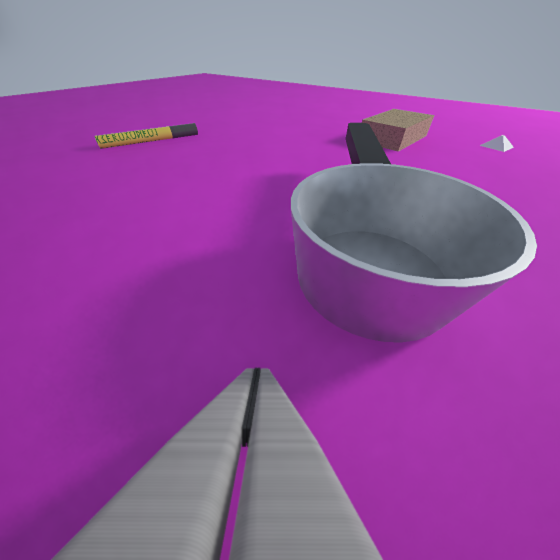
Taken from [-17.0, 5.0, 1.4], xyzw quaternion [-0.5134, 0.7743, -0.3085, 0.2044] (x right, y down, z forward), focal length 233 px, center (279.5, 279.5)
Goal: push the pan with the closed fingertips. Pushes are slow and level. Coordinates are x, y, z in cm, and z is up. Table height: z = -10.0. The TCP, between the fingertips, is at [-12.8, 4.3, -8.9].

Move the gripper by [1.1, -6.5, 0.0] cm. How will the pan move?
It slides, and turns counterclockwise by about 10° (seen from above).

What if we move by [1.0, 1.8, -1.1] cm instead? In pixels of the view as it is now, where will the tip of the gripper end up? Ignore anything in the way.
[216, 377]

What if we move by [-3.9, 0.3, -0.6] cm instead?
[289, 487]
